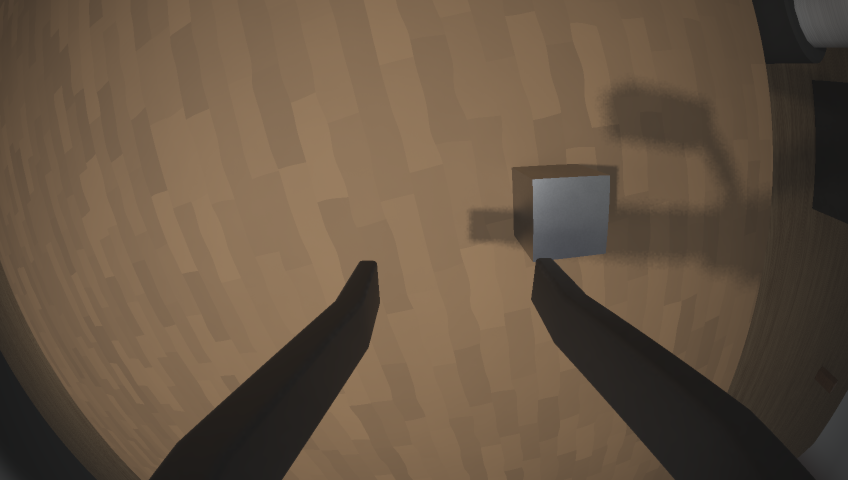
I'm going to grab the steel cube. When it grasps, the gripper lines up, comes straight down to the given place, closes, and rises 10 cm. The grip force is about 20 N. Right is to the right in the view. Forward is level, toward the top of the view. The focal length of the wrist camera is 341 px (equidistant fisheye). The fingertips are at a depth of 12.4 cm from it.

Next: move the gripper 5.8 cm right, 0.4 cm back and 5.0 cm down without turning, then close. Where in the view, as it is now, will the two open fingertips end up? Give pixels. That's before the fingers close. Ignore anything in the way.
(506, 246) and (604, 244)

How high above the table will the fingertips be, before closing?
2.9 cm

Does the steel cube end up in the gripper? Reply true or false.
true

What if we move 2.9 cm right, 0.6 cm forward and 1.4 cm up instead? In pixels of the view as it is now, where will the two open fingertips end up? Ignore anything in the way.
(461, 288) and (619, 281)

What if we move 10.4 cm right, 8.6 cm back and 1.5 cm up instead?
(593, 440) and (678, 418)
